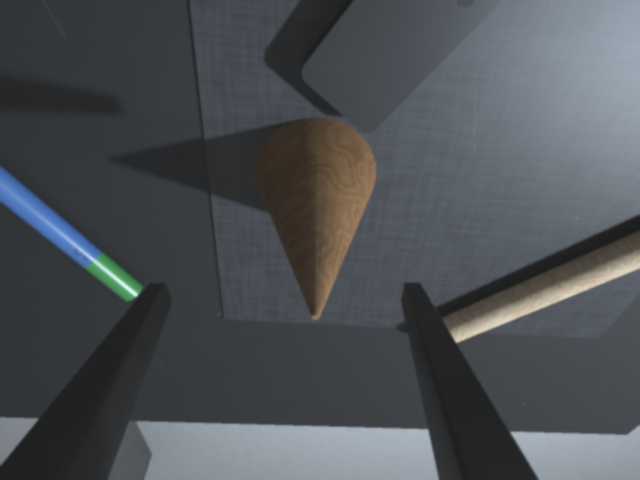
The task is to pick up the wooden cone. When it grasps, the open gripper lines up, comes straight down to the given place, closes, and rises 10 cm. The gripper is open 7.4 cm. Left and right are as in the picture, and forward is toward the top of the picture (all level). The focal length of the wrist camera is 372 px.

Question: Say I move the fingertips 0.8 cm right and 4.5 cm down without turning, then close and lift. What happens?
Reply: The fingers miss it, and close on air.

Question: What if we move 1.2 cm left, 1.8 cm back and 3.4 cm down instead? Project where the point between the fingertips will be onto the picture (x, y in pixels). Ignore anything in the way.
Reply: (264, 261)
